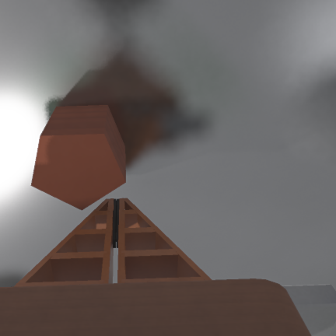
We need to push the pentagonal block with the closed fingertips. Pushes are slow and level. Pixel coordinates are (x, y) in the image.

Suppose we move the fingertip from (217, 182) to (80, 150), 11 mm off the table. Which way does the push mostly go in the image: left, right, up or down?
left

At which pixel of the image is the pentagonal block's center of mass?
(81, 152)

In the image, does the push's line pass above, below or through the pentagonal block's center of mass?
Through it

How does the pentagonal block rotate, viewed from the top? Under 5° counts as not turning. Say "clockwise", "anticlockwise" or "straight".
straight
